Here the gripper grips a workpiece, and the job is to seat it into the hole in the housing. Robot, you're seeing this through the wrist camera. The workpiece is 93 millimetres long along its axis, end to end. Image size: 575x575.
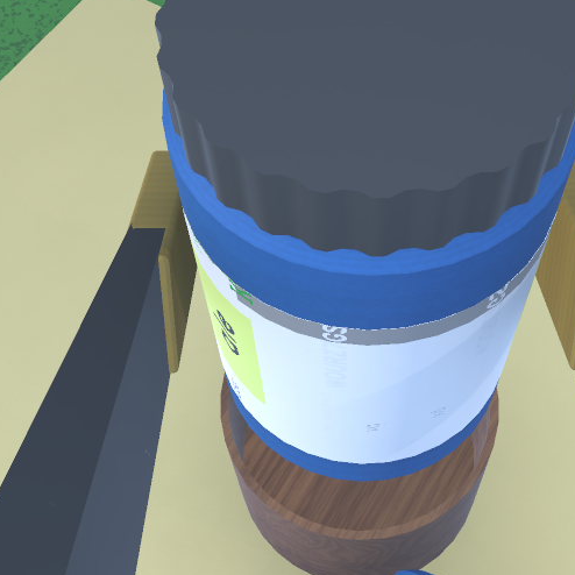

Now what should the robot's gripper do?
It's lined up and straight, so push it straight in.
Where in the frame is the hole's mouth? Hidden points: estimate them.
(358, 397)
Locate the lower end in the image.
(360, 348)
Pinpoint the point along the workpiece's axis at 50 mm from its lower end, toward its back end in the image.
(366, 212)
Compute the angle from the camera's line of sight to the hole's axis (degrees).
22°
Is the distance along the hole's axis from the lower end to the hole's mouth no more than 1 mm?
no
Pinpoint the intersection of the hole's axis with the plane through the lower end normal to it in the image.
(359, 347)
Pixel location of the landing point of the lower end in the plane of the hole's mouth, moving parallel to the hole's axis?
(360, 398)
